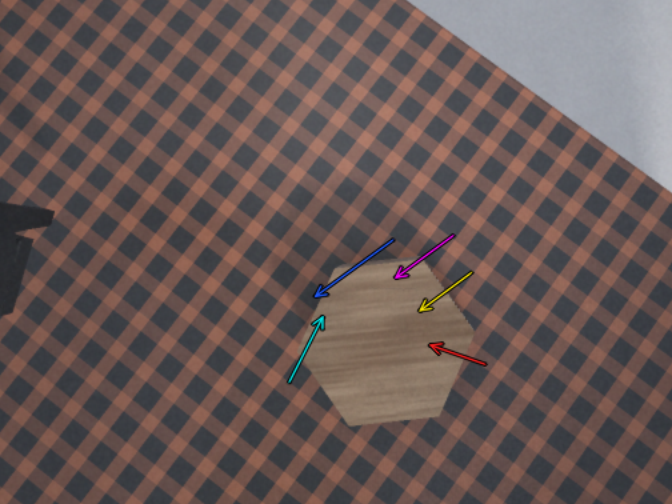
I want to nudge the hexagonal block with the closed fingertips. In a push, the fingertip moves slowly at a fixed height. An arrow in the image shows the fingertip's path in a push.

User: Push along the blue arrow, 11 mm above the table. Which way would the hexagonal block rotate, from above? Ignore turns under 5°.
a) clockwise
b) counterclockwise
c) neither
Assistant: b
